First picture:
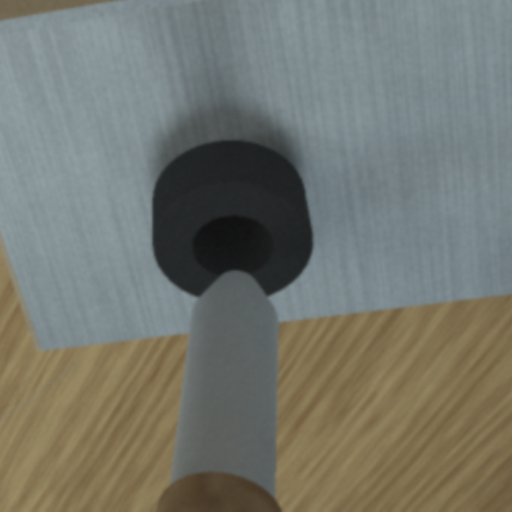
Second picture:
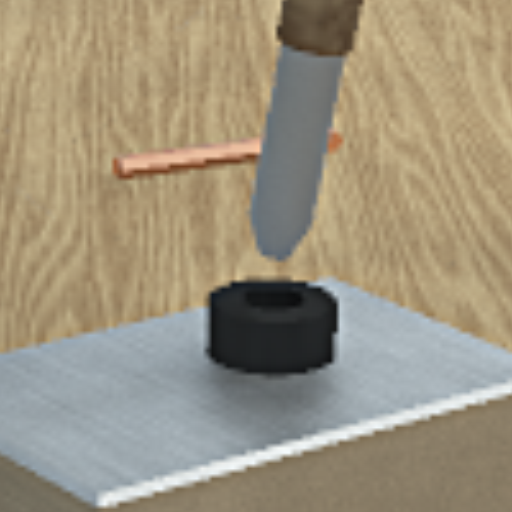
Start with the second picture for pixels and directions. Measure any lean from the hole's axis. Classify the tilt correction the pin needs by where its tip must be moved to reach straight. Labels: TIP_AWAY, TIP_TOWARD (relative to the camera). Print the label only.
TIP_TOWARD
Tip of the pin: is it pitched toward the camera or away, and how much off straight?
Away, 2°
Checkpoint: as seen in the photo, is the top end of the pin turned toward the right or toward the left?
right
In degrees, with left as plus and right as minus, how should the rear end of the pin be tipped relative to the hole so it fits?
+9°
